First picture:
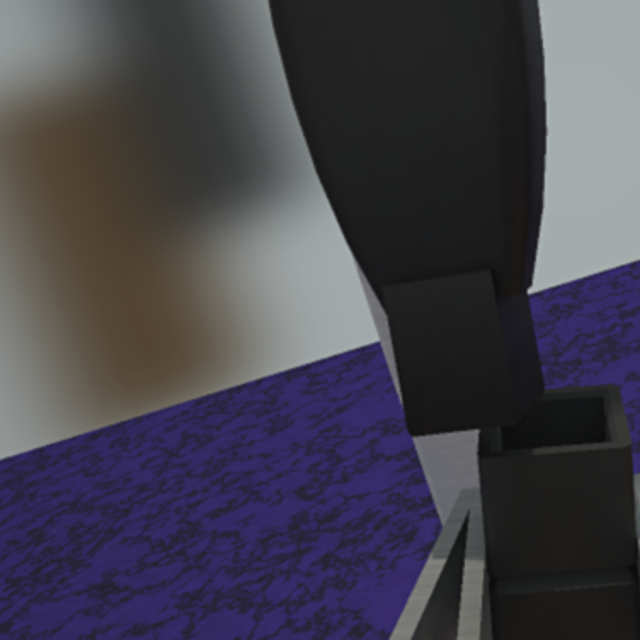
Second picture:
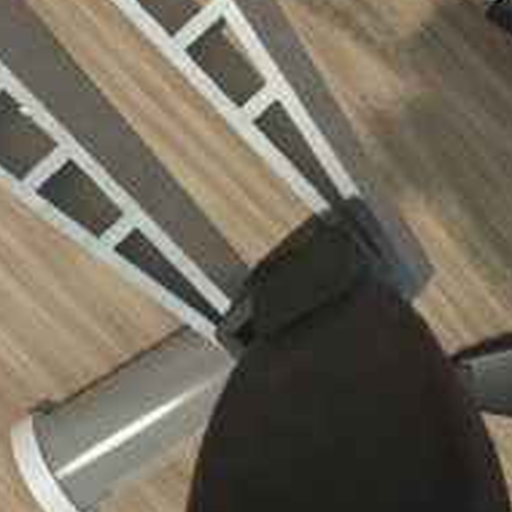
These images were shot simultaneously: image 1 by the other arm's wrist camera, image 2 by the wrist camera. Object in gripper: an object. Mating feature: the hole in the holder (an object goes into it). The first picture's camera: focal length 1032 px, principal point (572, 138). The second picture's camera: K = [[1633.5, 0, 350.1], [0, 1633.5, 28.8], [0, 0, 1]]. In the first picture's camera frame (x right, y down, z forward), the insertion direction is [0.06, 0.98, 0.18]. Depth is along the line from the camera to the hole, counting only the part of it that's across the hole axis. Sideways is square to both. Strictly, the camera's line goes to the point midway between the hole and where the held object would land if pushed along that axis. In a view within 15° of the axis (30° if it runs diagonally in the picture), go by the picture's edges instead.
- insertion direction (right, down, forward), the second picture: [0.15, -0.19, 0.97]
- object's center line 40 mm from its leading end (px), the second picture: (341, 477)
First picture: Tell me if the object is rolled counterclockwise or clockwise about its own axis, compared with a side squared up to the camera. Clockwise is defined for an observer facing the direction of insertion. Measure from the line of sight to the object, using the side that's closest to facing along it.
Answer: clockwise
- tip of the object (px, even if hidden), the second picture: (322, 284)
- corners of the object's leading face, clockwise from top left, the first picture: (412, 437), (448, 406), (542, 394), (516, 424)
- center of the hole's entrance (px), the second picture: (304, 341)
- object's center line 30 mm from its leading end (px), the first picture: (426, 118)
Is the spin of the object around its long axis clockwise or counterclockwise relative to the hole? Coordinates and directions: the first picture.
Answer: clockwise
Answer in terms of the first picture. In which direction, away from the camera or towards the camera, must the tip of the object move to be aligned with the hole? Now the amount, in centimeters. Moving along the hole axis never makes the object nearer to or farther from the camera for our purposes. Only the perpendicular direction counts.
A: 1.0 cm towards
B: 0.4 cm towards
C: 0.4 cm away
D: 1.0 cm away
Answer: C
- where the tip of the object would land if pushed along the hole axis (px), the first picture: (482, 441)
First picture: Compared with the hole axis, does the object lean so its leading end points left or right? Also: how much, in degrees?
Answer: right, 5.8°
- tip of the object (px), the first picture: (480, 415)
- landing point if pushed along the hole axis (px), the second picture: (326, 275)
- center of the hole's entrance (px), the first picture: (552, 418)
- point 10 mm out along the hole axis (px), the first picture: (546, 327)
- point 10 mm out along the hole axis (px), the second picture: (287, 377)
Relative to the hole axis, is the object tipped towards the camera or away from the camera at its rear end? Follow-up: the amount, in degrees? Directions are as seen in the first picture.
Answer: away, 11.1°
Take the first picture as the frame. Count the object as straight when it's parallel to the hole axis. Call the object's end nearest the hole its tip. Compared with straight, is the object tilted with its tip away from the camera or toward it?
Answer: It's tilted with its tip toward the camera.
